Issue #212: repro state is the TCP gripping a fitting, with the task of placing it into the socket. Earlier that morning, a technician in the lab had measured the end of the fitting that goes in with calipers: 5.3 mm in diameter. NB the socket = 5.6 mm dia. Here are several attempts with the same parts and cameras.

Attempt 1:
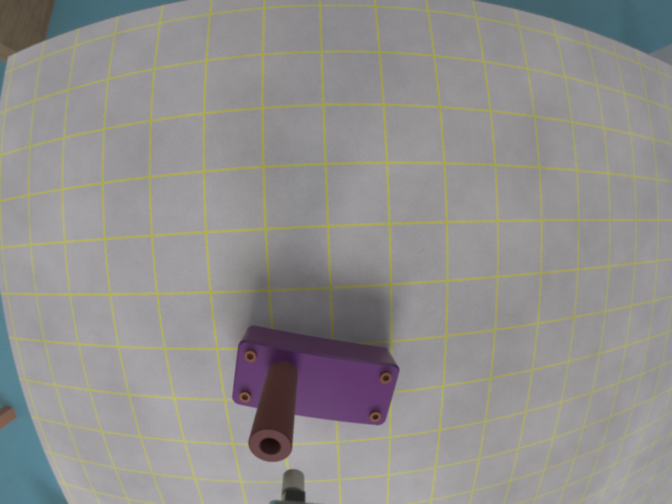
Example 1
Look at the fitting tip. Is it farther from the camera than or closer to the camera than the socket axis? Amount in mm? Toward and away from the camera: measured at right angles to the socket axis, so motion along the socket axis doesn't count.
Farther, 1.8 mm
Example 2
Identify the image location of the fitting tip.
(293, 475)
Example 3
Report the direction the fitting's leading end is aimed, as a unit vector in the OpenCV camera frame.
[-0.07, -0.13, 0.99]

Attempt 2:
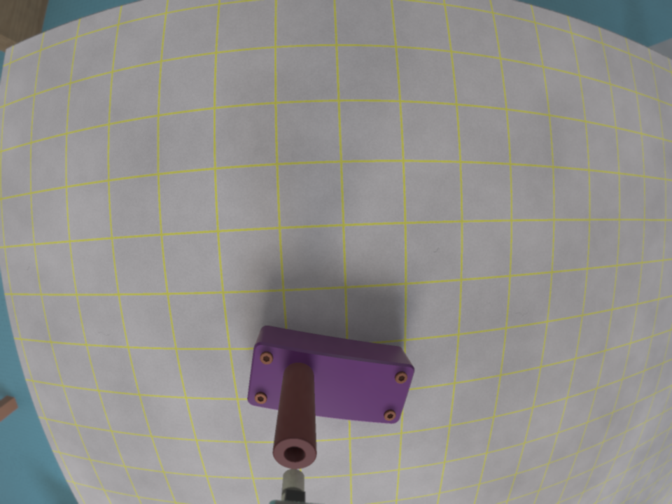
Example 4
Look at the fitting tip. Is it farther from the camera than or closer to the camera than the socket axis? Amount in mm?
0.0 mm
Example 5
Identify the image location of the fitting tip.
(293, 475)
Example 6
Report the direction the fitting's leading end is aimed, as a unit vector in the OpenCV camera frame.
[-0.07, -0.13, 0.99]

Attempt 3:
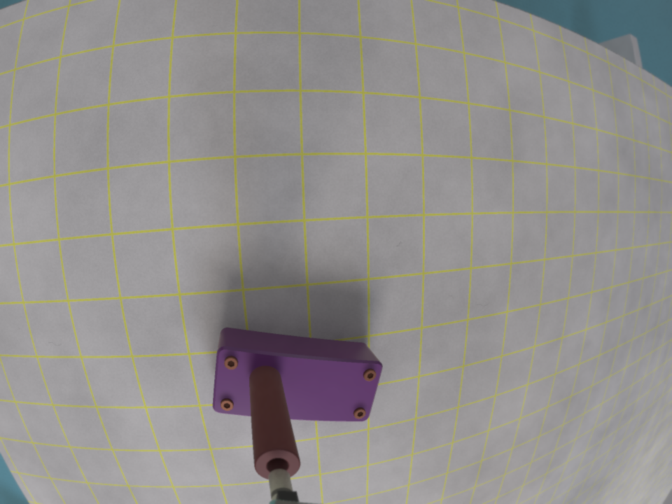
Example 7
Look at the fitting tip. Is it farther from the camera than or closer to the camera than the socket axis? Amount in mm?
Closer, 0.1 mm
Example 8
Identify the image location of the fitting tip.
(279, 476)
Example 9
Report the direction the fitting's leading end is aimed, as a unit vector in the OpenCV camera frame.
[-0.24, -0.16, 0.96]

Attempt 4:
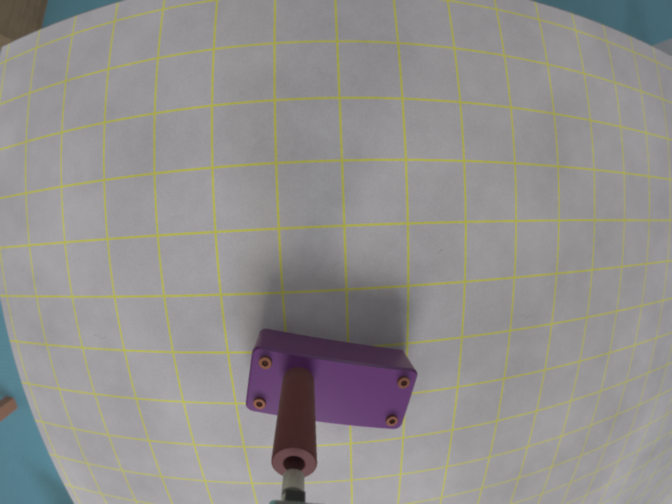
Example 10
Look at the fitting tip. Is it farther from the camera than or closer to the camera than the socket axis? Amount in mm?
0.0 mm
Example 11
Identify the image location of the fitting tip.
(293, 475)
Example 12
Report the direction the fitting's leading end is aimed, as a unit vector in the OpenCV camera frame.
[-0.07, -0.13, 0.99]

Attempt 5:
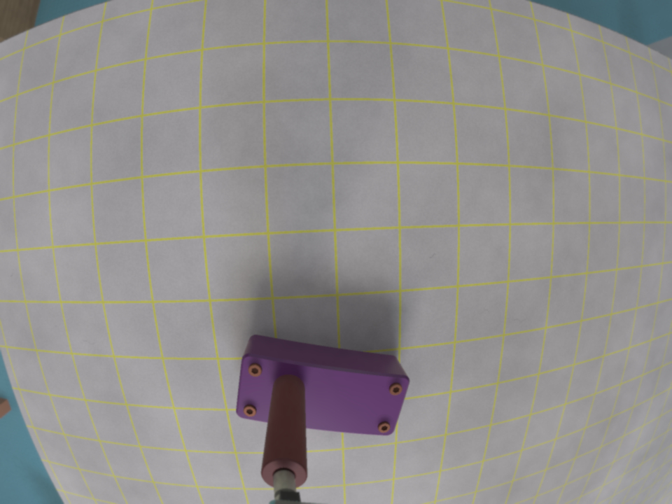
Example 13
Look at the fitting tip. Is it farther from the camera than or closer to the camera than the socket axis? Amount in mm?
Closer, 1.5 mm
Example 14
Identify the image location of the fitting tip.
(283, 477)
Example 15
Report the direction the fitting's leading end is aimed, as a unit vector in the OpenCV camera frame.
[-0.18, -0.13, 0.97]

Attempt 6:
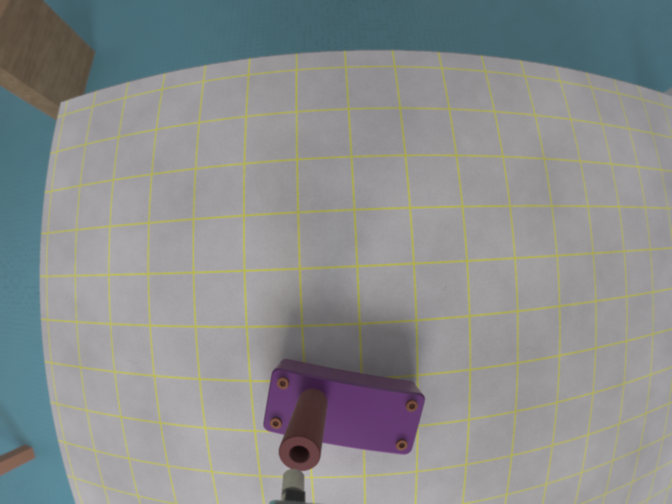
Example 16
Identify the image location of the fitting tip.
(293, 475)
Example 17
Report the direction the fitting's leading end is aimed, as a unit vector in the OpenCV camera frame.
[-0.07, -0.13, 0.99]

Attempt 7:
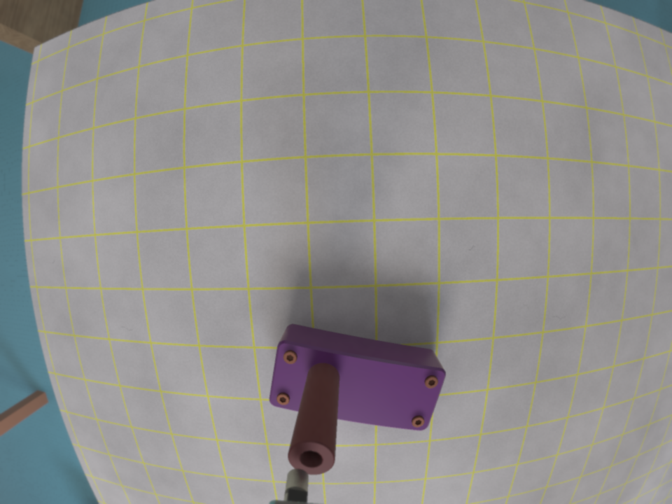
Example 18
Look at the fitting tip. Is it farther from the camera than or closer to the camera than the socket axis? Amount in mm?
Farther, 3.6 mm
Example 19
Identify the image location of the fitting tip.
(298, 475)
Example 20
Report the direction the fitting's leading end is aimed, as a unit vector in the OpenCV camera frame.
[-0.02, -0.13, 0.99]

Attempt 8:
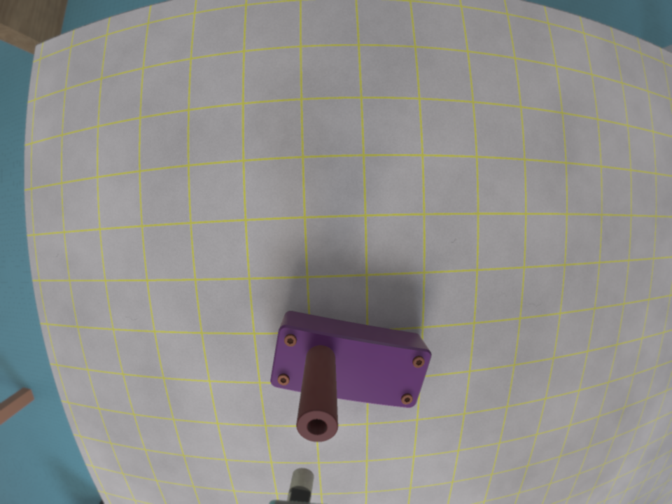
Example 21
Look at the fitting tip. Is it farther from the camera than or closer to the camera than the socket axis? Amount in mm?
Farther, 3.5 mm
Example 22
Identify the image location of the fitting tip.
(303, 474)
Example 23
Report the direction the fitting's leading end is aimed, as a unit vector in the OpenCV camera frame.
[0.04, -0.14, 0.99]
